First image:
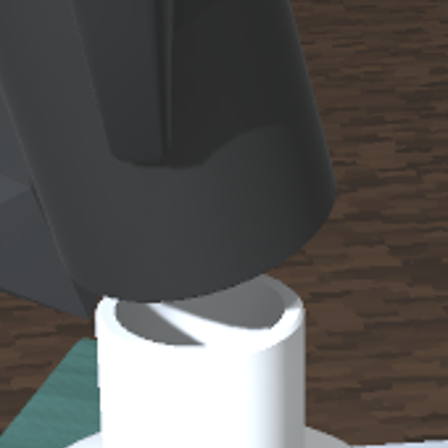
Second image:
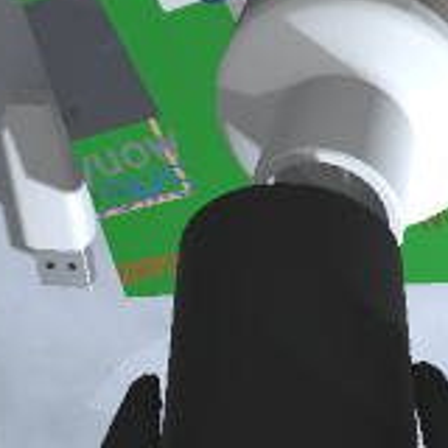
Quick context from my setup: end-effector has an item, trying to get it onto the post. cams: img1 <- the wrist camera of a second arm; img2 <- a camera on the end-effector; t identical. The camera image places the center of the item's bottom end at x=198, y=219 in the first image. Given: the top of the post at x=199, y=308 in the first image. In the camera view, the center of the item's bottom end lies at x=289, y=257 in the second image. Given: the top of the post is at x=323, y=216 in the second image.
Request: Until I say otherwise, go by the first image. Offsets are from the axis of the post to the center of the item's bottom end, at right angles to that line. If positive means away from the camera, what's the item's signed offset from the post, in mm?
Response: +2.6 mm

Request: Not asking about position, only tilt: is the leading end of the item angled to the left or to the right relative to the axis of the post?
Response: Right

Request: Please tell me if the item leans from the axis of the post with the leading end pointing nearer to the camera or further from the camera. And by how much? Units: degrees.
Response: 8° further

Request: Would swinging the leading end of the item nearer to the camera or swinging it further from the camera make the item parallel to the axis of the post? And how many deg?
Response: 8° nearer
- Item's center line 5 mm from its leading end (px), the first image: x=182, y=167
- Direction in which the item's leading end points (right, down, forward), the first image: [0.25, 0.74, 0.62]
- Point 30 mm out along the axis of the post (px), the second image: x=270, y=439
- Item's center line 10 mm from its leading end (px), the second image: x=289, y=343
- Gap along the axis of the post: 6.6 mm
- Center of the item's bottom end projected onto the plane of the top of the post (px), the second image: x=299, y=216
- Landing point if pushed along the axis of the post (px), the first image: x=200, y=293
